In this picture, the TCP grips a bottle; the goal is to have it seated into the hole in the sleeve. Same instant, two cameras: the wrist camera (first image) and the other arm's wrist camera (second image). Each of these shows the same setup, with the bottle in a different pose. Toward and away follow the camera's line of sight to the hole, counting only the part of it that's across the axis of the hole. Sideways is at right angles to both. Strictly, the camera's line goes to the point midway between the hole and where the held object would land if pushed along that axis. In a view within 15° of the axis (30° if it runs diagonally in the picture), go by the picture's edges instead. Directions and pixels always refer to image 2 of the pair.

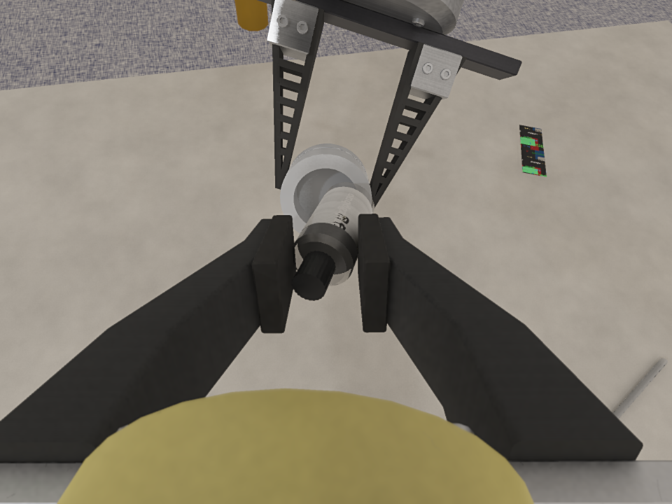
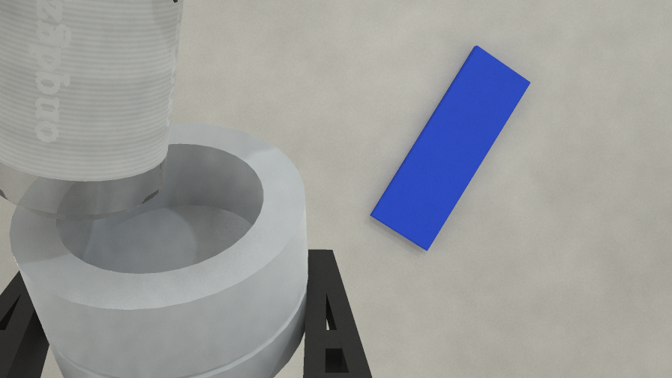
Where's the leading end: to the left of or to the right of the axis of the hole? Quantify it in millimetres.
left, 10.3 mm
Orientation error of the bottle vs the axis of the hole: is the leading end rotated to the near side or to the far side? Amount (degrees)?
near side, 7°
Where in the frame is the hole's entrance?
[162, 201]
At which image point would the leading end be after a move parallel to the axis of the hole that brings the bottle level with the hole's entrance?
[86, 215]

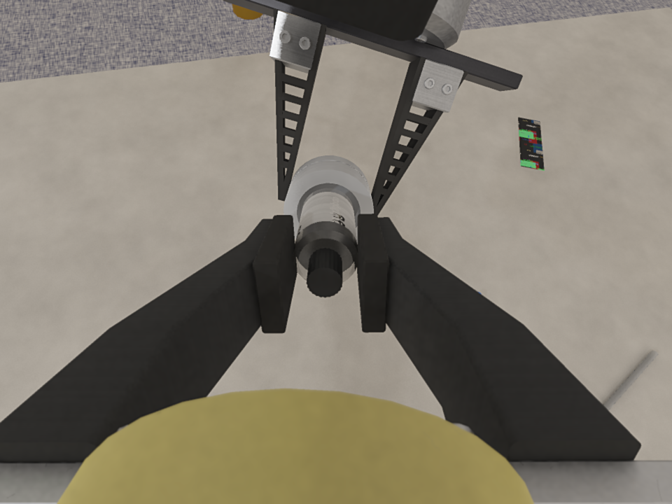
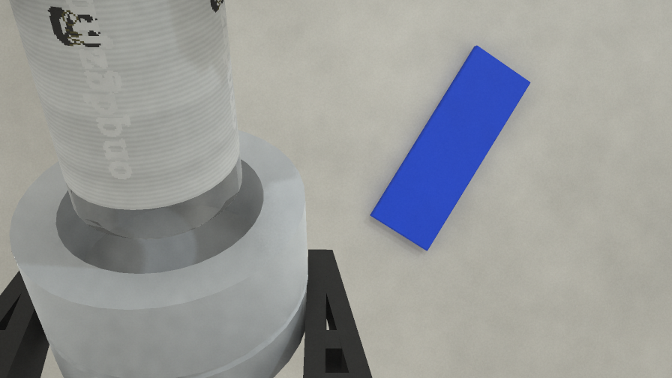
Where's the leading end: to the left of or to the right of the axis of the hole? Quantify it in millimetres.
0.0 mm
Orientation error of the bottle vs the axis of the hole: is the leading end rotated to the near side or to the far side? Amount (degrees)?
0°
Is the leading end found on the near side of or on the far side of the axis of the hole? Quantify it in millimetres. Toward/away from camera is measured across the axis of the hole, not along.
near side, 3.0 mm
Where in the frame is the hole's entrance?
[162, 201]
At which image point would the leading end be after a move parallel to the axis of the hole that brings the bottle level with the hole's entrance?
[165, 214]

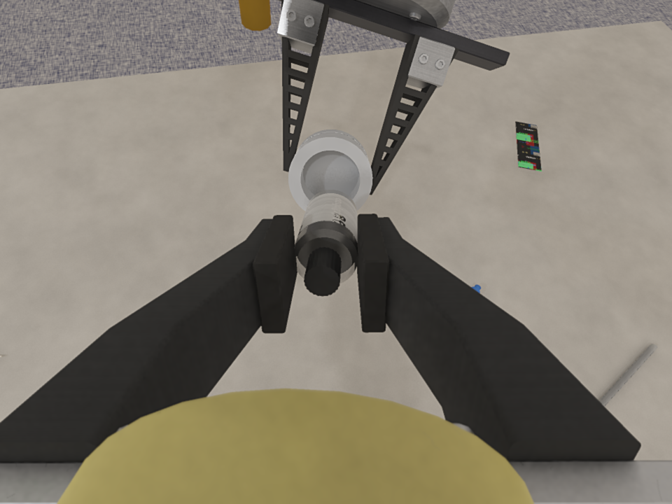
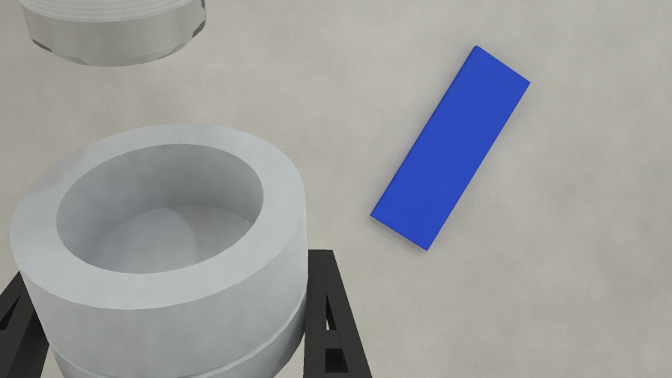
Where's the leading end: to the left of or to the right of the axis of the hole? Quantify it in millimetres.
left, 0.7 mm
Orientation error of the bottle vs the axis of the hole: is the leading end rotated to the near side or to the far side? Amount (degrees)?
near side, 1°
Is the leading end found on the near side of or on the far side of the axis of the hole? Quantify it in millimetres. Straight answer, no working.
far side, 8.0 mm
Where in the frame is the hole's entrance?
[162, 201]
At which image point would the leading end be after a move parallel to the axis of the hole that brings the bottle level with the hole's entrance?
[150, 169]
